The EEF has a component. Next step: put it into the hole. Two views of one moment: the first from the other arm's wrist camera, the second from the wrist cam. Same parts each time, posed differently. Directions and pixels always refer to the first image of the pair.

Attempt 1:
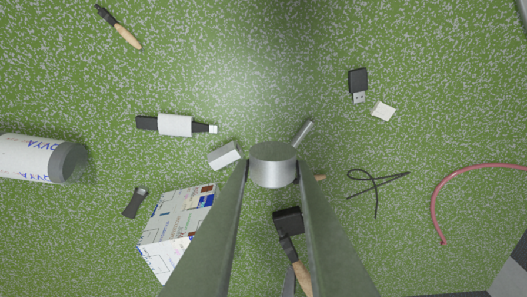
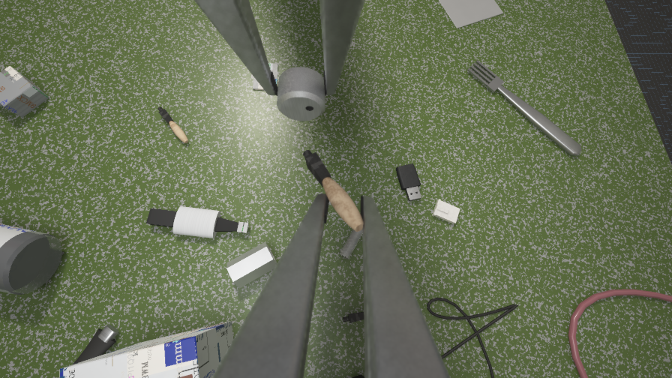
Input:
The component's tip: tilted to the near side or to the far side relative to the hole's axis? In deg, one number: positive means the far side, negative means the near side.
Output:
21
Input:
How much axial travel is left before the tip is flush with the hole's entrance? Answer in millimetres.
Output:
28.0 mm

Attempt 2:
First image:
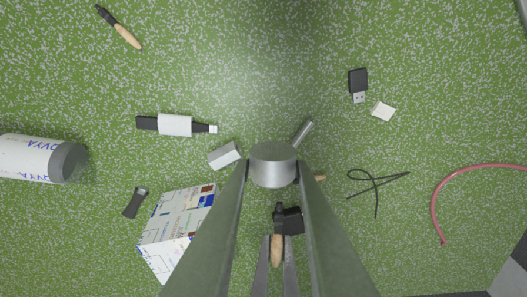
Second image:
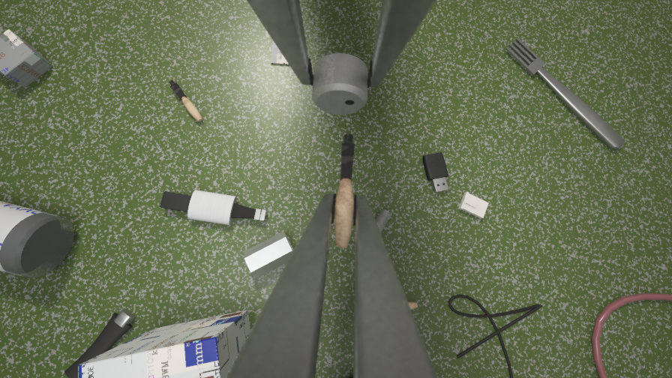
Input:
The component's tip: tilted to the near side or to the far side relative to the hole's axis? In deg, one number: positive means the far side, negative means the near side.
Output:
3
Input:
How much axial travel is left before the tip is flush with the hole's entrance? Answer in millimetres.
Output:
15.6 mm
